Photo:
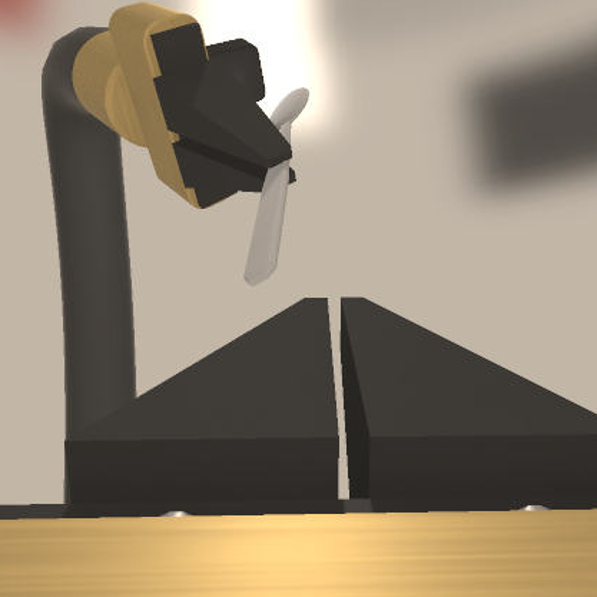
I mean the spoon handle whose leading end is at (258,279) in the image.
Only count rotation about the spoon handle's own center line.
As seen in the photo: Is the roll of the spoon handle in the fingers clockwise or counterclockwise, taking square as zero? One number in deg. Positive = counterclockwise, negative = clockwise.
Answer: 31
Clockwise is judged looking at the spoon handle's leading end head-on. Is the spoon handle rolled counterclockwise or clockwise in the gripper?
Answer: Counterclockwise
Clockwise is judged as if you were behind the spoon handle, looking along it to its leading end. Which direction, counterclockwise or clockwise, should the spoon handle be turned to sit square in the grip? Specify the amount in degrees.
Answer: Counterclockwise, 31°
